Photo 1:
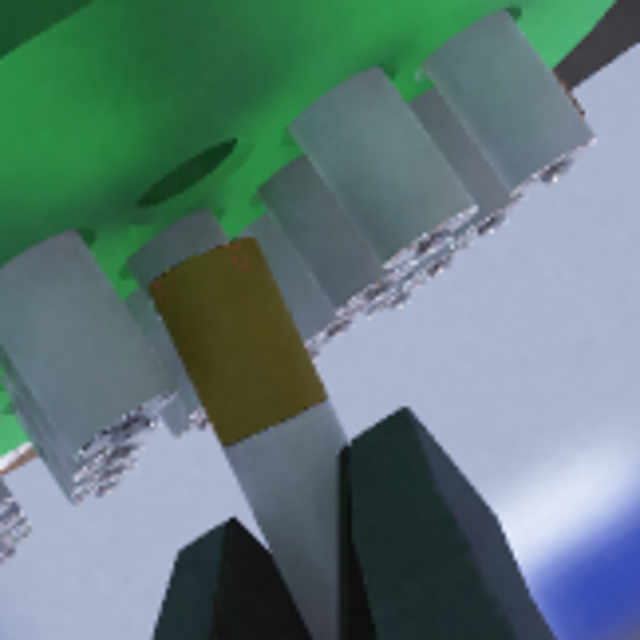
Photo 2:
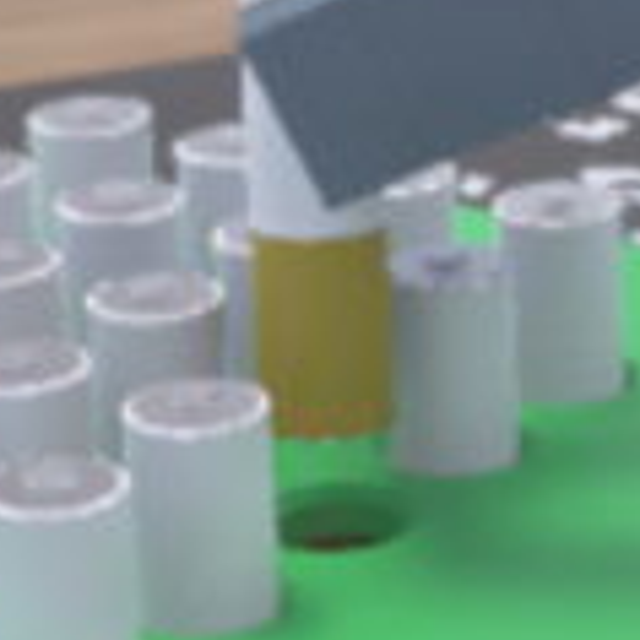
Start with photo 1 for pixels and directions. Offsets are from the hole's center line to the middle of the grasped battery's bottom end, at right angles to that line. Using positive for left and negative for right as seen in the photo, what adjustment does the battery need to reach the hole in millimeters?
-4.3 mm

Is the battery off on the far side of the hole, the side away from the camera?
Yes

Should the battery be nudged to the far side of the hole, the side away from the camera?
No

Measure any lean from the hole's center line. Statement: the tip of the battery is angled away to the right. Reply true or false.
true

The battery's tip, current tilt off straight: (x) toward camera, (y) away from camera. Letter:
x

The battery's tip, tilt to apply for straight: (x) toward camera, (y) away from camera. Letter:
y
